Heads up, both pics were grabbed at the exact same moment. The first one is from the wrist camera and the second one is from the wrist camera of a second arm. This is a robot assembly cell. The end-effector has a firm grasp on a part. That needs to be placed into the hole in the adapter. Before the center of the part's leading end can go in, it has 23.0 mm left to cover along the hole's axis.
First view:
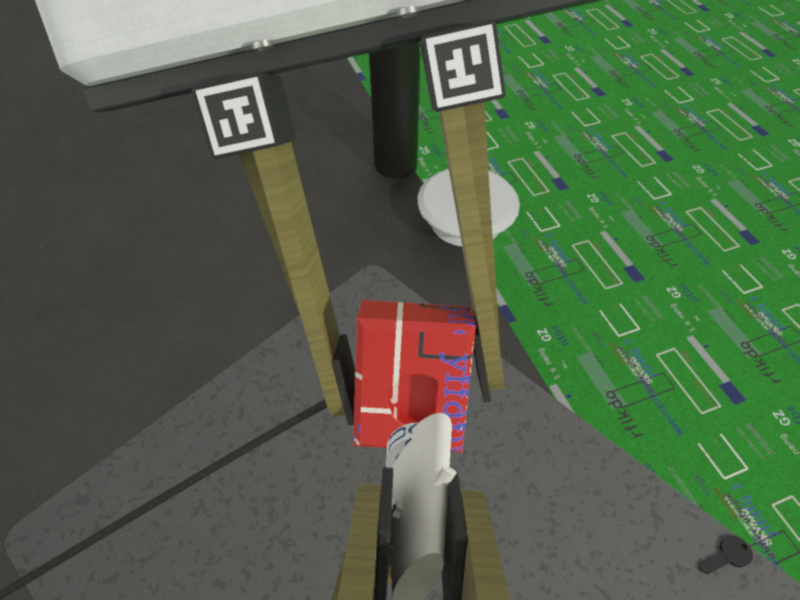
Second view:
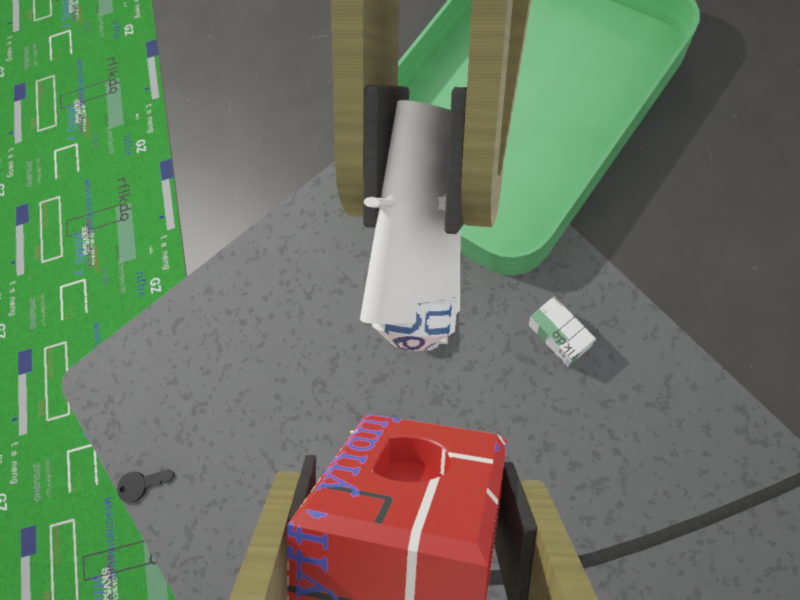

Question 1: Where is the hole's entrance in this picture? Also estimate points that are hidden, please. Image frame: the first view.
(417, 401)

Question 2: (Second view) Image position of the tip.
(411, 346)

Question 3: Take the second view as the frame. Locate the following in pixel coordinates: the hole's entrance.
(407, 456)

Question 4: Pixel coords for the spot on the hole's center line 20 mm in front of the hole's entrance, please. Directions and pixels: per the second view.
(413, 356)

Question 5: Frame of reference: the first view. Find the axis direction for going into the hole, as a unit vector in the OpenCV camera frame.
[0.02, -0.34, 0.94]

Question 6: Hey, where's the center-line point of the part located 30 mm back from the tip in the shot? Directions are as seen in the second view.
(425, 167)

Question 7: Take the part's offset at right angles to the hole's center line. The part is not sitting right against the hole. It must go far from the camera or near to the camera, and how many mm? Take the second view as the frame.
Far from the camera, by 3.1 mm.

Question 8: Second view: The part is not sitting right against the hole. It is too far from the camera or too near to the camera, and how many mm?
Too near to the camera, by 3.1 mm.

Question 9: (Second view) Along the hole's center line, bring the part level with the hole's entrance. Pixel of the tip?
(404, 465)

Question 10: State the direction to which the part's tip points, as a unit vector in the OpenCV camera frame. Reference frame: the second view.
[-0.07, 0.98, 0.17]

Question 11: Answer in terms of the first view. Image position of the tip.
(418, 438)

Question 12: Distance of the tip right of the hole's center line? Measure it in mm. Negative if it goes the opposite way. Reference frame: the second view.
-0.5

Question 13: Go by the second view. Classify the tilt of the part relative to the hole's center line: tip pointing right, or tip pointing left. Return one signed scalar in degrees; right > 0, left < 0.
-1.3

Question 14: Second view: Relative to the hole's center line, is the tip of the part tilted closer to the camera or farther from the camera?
Closer

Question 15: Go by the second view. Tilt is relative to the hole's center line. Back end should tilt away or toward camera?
toward

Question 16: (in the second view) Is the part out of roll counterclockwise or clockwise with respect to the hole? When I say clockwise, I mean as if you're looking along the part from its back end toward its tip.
Clockwise

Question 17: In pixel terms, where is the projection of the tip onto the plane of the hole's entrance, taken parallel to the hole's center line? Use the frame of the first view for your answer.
(417, 391)

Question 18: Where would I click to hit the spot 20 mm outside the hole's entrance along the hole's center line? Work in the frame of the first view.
(417, 443)

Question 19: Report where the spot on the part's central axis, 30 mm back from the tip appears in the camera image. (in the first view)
(417, 540)

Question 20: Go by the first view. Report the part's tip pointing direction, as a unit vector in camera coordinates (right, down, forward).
[0.03, -0.42, 0.91]
